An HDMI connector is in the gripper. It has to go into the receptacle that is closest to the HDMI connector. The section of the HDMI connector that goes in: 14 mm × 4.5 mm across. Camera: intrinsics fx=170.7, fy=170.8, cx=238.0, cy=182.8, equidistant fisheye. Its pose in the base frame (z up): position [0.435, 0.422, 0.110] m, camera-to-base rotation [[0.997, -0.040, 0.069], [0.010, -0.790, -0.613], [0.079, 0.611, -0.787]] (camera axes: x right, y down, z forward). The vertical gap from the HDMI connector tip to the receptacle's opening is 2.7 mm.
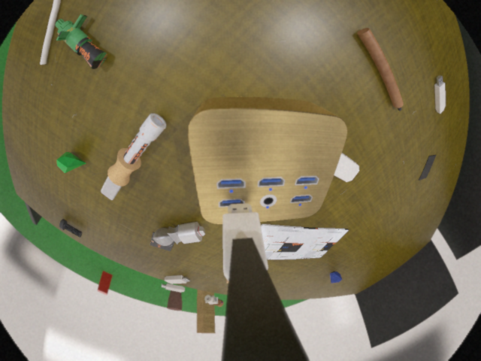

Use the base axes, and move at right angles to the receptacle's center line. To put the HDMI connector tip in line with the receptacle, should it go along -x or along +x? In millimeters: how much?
-x, 4.6 mm
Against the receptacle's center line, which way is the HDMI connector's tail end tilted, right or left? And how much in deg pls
left, 1 degree
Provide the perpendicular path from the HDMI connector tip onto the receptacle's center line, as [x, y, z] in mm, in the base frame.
[-4.6, 0.3, 0.0]
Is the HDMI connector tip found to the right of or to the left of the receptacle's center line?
right
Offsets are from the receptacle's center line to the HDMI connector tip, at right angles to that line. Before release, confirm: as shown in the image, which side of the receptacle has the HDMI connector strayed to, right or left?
Right
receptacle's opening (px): (231, 203)
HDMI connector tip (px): (239, 206)
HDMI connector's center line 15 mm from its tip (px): (241, 226)
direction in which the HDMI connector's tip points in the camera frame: [-0.06, -0.63, 0.77]
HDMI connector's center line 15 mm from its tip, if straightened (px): (241, 225)
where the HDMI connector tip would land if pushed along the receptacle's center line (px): (239, 203)
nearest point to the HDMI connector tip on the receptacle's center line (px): (231, 206)
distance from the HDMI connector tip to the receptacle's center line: 4.6 mm
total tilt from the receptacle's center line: 2 degrees
